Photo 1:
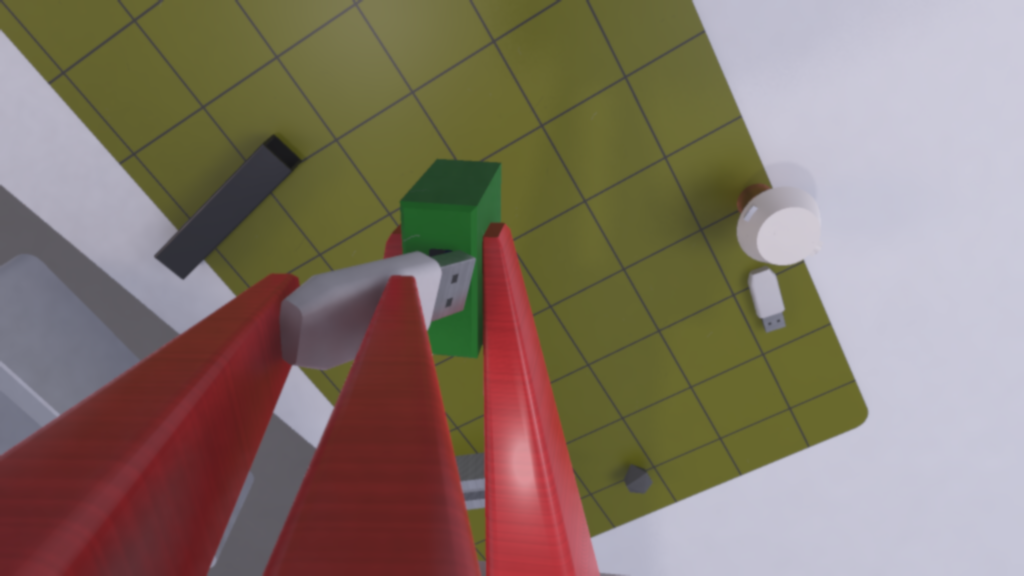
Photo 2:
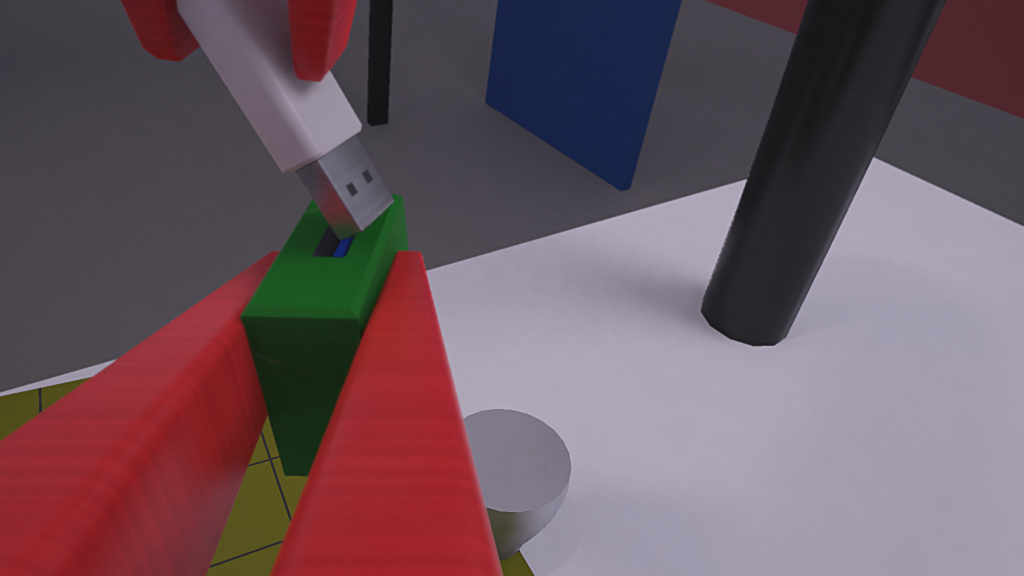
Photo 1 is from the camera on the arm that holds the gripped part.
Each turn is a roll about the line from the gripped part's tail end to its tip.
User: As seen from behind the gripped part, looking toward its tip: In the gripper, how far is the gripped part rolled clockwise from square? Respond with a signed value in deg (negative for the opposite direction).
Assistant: 16.4

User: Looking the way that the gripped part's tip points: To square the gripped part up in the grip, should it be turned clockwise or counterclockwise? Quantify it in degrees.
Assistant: 16.4 deg counterclockwise

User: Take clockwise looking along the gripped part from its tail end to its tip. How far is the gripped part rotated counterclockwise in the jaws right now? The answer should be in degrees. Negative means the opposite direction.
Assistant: -16.4

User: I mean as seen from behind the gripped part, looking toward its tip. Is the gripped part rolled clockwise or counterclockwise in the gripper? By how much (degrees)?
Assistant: 16.4 deg clockwise
